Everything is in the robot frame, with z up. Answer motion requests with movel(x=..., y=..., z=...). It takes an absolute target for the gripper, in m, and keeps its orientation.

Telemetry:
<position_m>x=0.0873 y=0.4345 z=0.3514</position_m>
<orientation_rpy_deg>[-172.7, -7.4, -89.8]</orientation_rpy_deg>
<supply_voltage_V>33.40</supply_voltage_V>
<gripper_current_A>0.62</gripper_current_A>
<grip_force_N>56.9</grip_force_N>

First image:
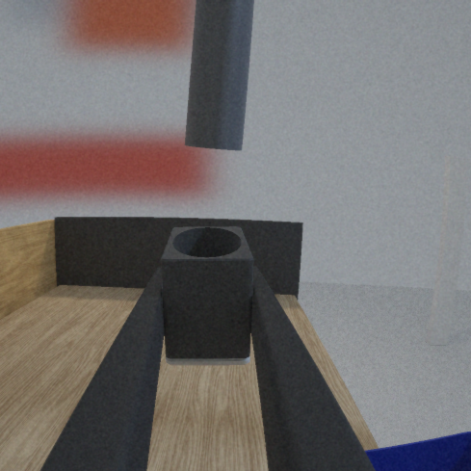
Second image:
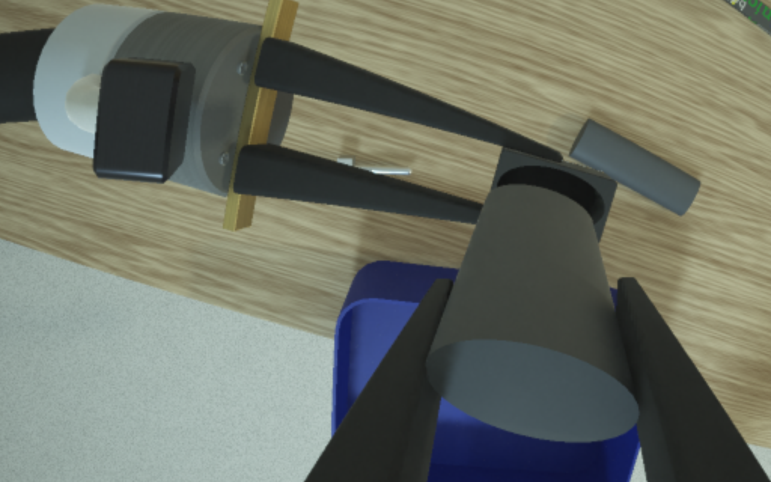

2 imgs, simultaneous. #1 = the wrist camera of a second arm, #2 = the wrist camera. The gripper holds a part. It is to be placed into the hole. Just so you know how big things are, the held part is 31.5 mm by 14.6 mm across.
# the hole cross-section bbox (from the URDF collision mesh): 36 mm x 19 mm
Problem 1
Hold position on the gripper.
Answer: movel(x=0.0873, y=0.4345, z=0.3514)

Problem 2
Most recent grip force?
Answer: 56.9 N
